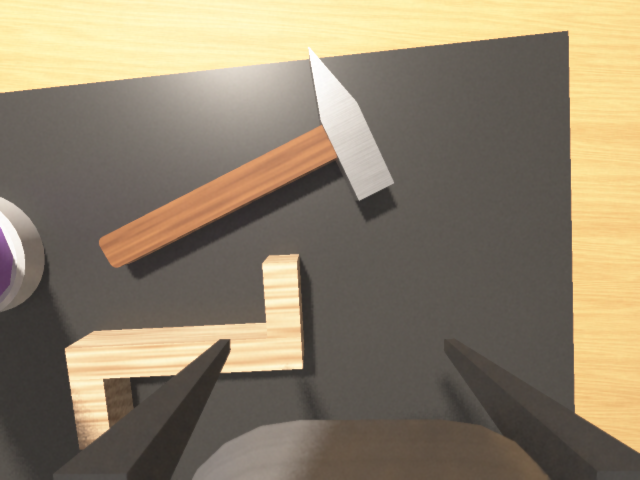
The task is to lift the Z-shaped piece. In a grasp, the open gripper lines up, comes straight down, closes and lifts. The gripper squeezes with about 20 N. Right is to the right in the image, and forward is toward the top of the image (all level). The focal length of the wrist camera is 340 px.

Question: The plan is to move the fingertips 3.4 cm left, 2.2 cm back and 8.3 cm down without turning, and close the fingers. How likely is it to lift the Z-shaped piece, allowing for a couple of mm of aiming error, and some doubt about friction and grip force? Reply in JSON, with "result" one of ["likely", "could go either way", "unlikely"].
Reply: {"result": "likely"}

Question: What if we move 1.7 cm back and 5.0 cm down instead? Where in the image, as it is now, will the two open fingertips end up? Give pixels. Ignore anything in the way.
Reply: (251, 335) and (412, 335)

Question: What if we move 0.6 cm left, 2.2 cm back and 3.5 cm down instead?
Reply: (236, 355) and (408, 355)

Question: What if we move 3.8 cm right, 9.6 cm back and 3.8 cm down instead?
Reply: (314, 468) and (475, 468)

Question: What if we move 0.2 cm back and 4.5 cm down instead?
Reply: (249, 314) and (415, 314)

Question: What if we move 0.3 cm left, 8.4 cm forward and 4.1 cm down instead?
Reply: (239, 165) and (418, 166)

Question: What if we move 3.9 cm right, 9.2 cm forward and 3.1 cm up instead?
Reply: (314, 122) and (604, 123)

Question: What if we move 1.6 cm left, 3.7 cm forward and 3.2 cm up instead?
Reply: (157, 282) and (435, 282)
